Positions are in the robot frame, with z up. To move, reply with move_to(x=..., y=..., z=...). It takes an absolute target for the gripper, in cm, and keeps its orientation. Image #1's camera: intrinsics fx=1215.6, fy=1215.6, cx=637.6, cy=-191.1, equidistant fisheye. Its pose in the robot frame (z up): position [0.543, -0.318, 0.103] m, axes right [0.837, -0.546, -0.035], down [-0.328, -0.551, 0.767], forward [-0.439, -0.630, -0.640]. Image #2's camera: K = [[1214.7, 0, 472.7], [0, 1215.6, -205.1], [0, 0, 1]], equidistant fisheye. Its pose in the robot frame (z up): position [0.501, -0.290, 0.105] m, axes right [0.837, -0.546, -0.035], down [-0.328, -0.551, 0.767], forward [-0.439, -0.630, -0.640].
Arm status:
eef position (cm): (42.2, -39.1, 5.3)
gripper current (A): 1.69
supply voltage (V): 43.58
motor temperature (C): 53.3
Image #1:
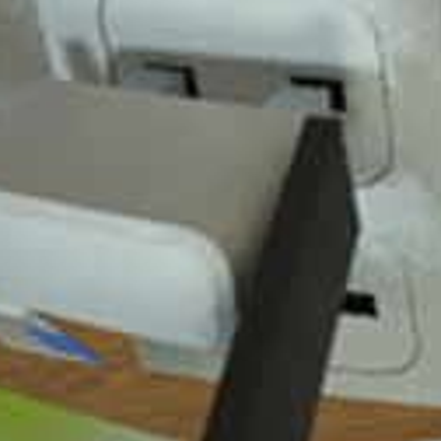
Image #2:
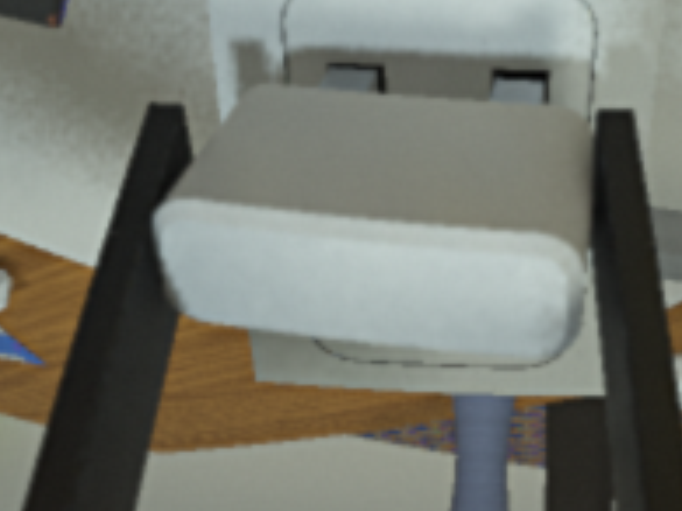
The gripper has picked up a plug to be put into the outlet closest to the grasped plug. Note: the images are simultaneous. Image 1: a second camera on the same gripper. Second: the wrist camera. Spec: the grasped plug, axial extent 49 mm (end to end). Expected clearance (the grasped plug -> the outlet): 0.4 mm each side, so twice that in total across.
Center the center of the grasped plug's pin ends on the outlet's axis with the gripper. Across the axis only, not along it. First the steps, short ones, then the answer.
Now at (42.2, -39.1, 5.3)
Move by (-0.1, -0.1, 0.1)
x: 42.2 - 0.1 = 42.1
y: -39.1 - 0.1 = -39.2
z: 5.3 + 0.1 = 5.4
Answer: move_to(x=42.1, y=-39.2, z=5.4)
